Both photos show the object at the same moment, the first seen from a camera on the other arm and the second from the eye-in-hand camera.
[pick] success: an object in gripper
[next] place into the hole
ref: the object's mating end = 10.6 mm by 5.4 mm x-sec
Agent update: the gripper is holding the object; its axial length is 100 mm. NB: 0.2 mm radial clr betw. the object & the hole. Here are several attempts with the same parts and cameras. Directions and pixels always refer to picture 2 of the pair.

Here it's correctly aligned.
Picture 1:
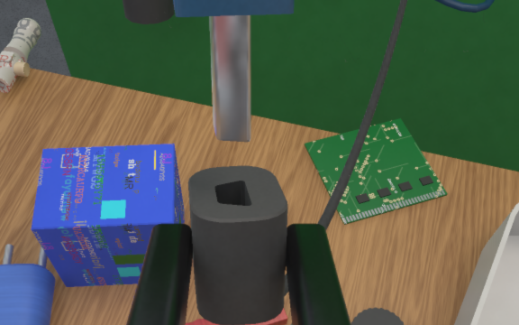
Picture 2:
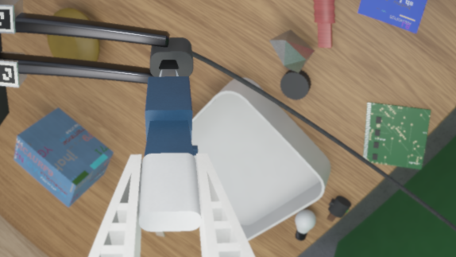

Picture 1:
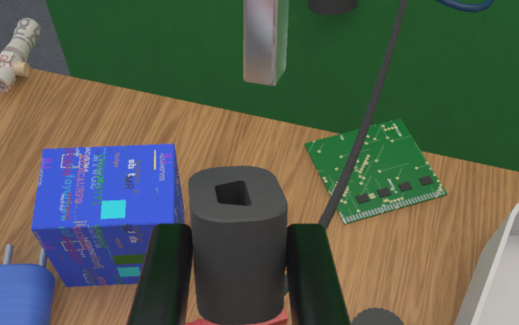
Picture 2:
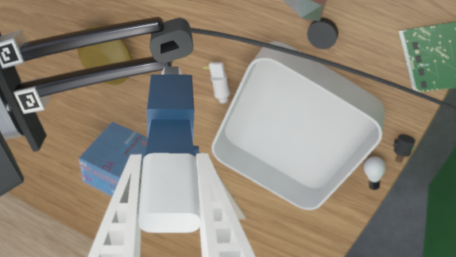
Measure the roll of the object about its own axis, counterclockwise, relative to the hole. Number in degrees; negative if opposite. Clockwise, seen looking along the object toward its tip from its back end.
-20
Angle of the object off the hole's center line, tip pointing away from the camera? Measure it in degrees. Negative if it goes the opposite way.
-1
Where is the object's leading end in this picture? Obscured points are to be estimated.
[171, 70]
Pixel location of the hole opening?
[168, 46]
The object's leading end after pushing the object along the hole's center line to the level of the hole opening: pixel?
[171, 55]

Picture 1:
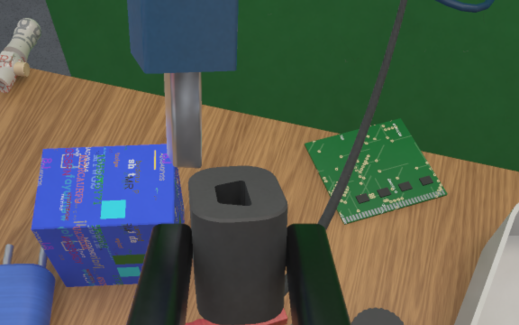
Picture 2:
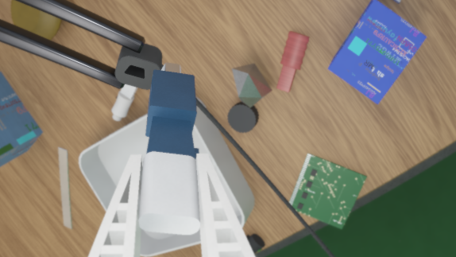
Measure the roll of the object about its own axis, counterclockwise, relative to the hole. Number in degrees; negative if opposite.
10
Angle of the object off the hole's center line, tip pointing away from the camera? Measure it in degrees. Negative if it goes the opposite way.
-2
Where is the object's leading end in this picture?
[172, 67]
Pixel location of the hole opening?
[135, 71]
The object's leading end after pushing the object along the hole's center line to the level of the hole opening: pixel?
[172, 67]
